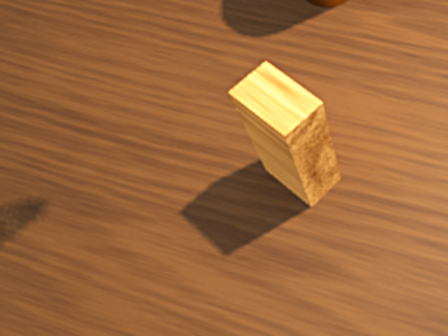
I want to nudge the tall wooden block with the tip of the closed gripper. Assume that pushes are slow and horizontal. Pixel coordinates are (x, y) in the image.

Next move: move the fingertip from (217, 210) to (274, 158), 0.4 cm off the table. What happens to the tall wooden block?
It slides, and turns clockwise by about 25° (seen from above).
